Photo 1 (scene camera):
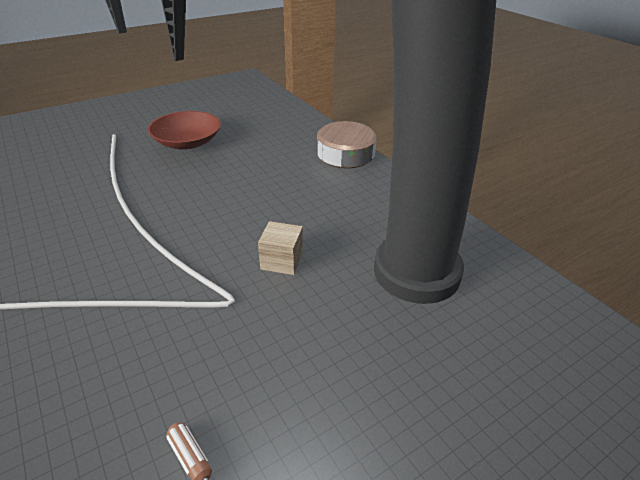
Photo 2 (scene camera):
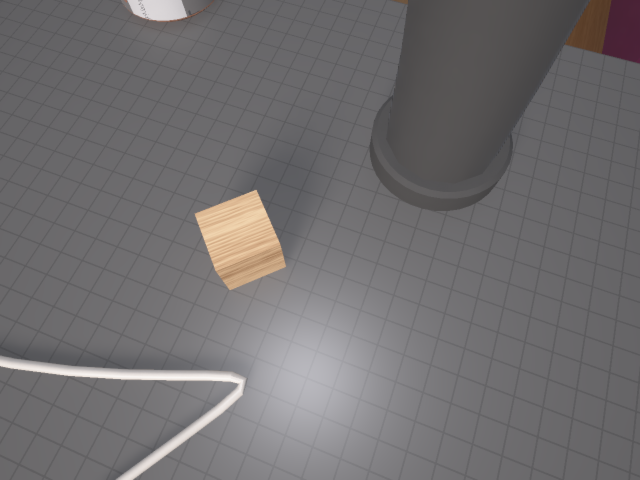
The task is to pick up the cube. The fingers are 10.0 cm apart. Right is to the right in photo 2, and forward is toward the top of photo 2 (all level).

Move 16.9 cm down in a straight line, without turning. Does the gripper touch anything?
No
